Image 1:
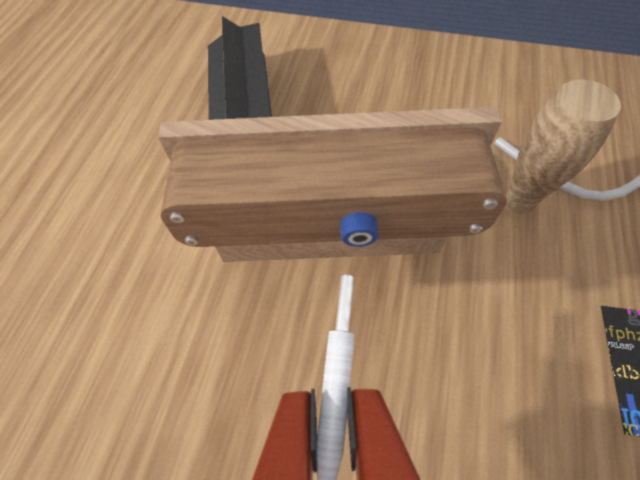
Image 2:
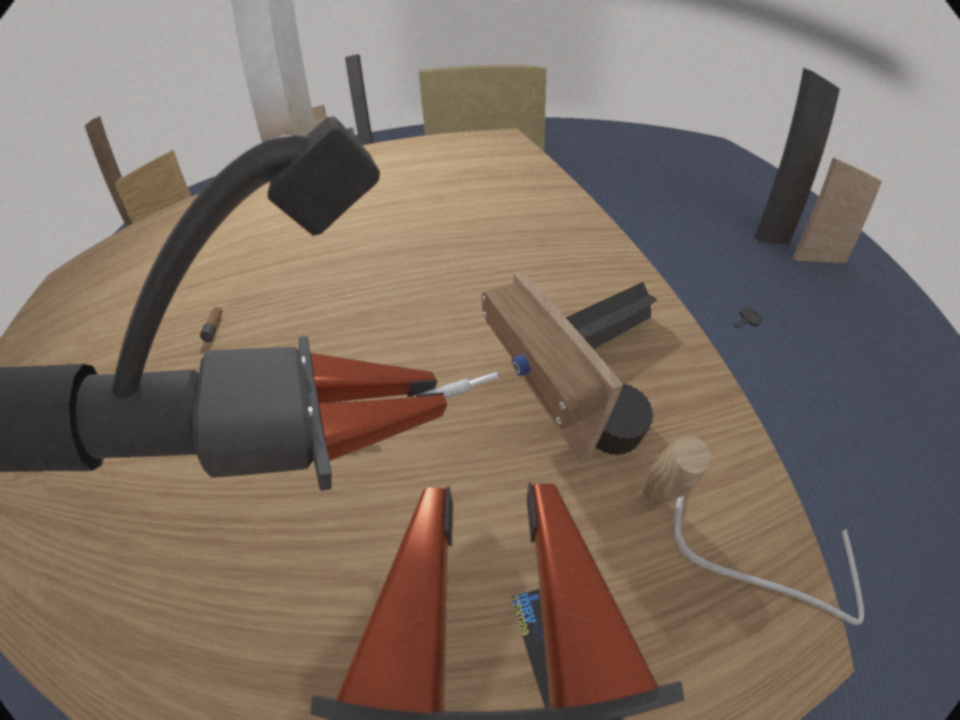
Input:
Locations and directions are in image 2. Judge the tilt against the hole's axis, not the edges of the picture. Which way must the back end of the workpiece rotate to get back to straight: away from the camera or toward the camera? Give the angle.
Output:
Toward the camera, 12.2°

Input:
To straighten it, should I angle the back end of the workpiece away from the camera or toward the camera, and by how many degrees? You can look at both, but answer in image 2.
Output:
Toward the camera, 12.2 degrees

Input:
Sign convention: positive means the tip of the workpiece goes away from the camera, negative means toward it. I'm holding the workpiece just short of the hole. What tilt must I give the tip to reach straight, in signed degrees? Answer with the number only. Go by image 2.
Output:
12.2

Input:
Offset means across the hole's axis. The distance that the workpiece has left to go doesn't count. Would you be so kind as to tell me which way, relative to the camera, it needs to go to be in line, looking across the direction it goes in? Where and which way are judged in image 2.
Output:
Toward the camera

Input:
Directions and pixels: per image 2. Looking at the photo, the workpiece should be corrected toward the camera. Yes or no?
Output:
Yes

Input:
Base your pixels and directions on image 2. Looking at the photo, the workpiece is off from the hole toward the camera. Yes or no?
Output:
No

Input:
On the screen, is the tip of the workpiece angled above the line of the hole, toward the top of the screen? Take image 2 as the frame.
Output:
No

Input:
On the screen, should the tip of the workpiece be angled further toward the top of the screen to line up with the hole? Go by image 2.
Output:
Yes

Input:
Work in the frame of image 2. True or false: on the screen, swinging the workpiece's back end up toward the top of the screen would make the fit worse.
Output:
True
